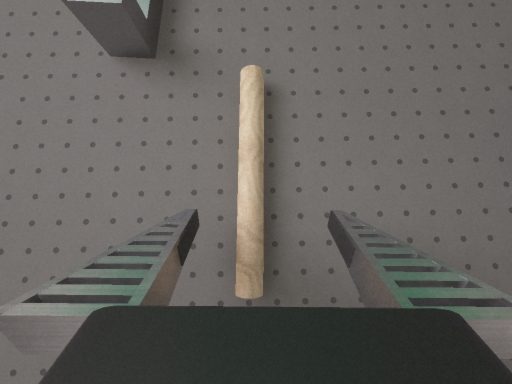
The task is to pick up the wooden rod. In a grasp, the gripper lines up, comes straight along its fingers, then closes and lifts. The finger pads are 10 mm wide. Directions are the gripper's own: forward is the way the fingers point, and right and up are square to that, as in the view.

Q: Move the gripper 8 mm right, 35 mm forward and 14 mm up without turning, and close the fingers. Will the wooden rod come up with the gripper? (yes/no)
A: yes
